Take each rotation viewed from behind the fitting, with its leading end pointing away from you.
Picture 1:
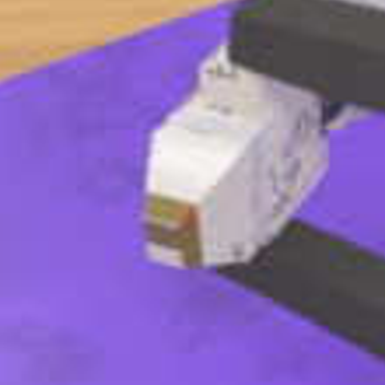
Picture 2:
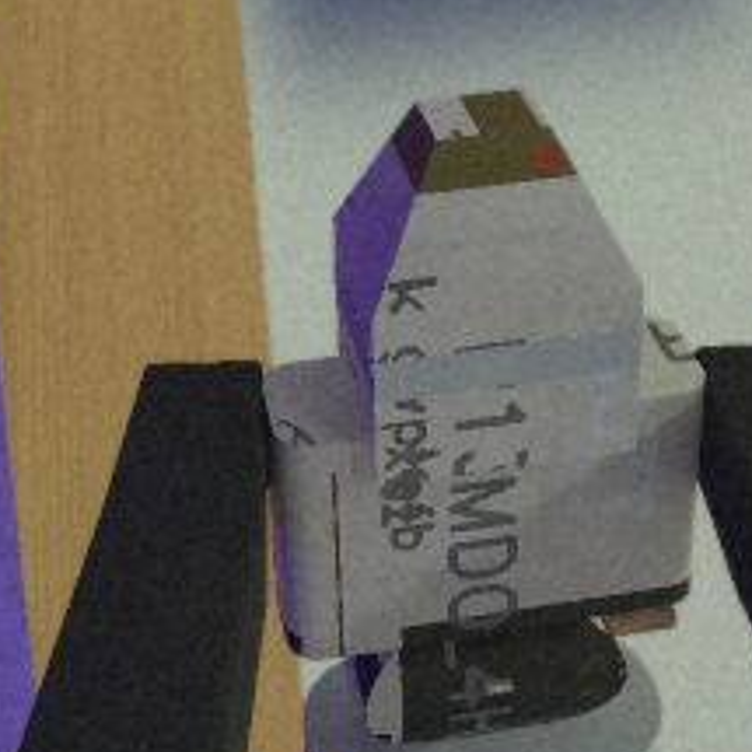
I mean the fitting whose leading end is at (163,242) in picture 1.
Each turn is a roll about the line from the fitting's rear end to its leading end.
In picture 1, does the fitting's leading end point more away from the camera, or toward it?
toward

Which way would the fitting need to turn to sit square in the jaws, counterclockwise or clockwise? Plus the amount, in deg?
9° counterclockwise

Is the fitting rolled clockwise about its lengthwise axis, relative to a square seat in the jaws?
yes
